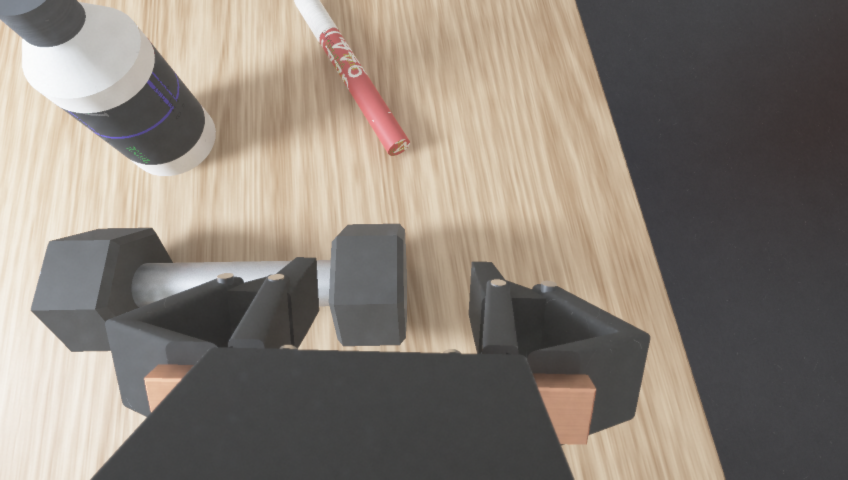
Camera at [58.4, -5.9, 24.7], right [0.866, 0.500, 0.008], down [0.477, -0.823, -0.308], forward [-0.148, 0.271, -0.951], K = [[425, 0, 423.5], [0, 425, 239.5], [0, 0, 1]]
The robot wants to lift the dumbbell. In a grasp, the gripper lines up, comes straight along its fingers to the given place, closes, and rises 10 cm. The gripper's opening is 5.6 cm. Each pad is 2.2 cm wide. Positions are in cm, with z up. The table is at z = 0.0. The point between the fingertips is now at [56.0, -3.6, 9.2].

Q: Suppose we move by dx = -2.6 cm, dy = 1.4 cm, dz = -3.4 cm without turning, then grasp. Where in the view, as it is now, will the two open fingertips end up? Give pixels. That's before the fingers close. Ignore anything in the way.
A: [304, 247] and [425, 250]

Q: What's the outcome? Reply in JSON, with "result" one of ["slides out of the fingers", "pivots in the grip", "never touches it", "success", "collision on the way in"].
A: {"result": "slides out of the fingers"}

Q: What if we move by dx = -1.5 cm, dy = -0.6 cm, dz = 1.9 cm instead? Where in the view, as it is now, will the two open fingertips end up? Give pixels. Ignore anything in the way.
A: [255, 267] and [426, 271]

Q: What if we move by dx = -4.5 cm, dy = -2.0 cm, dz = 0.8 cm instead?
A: [176, 265] and [335, 269]

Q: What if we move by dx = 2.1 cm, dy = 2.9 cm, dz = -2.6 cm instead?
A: [409, 264] and [537, 267]

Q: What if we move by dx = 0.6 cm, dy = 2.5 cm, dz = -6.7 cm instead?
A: [383, 277] and [488, 280]
